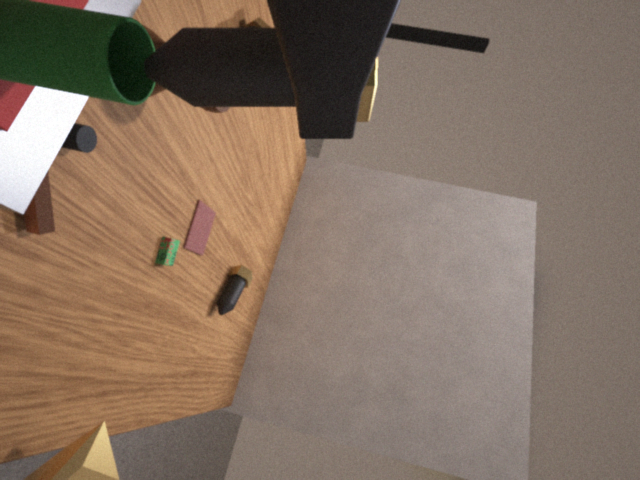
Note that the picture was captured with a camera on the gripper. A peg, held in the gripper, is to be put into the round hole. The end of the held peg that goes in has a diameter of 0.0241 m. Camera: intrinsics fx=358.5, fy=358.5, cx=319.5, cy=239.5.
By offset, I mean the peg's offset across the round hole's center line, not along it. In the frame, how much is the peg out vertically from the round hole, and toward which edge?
0.9 mm, toward the bottom edge
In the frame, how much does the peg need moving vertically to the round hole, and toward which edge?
0.9 mm, toward the top edge
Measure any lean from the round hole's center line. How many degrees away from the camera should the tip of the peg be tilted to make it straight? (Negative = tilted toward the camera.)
10°
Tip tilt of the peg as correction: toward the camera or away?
As correction, the tip should be tilted 10° away from the camera.
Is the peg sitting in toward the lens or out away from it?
out
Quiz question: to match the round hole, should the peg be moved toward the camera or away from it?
Toward it
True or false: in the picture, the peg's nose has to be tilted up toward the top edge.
True
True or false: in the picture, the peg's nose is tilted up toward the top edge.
False
